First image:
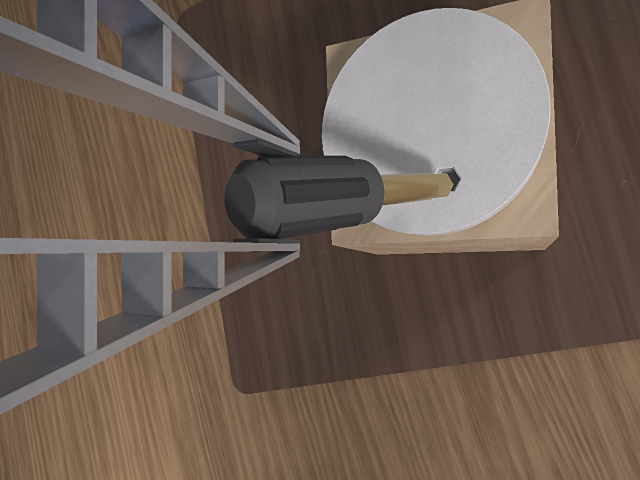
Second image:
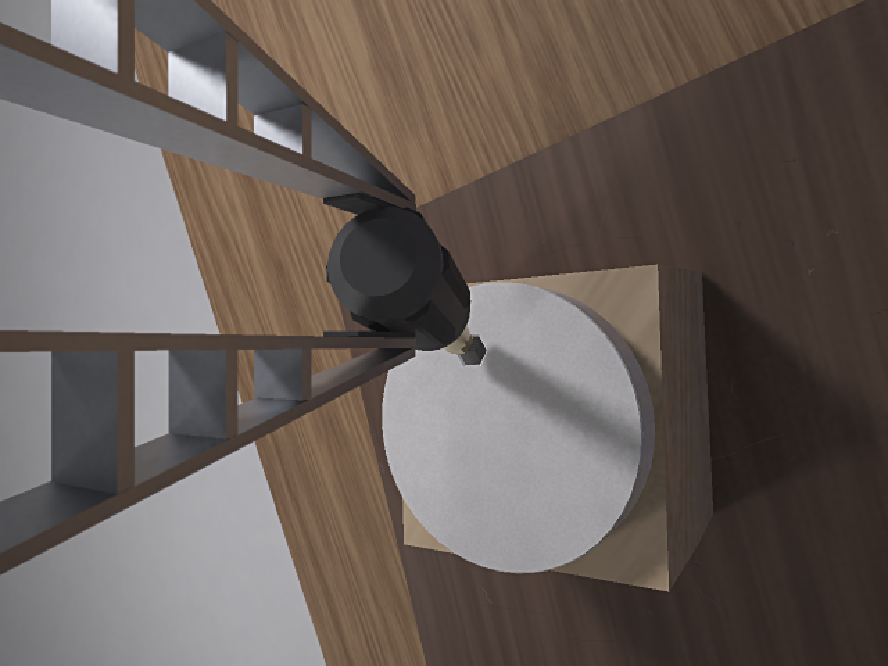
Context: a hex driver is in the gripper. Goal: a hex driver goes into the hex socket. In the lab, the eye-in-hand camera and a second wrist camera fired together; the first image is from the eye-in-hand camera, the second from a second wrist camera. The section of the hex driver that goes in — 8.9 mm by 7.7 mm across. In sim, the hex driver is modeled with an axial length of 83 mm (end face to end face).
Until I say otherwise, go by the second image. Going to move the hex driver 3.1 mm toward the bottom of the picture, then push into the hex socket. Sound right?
No. Tilt the hex driver's rear end 8.1° toward the bottom of the picture and 22.8° away from the viewer, pivoting on its tip. Then make that move, and slide it straight in.
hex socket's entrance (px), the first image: (446,179)
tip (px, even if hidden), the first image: (442,185)
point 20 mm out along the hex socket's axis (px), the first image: (437,170)
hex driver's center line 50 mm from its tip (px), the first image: (343,193)
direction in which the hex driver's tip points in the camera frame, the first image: [0.71, -0.14, 0.68]
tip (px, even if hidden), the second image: (458,340)
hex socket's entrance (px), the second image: (471,350)
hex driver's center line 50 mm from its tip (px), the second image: (422,303)
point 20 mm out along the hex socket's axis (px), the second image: (433,351)
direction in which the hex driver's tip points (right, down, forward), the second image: [0.16, 0.14, 0.98]
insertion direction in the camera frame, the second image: [0.53, 0.00, 0.85]
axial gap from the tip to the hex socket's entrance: 7.6 mm
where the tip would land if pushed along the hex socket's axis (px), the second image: (471,340)
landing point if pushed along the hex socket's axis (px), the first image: (445,188)
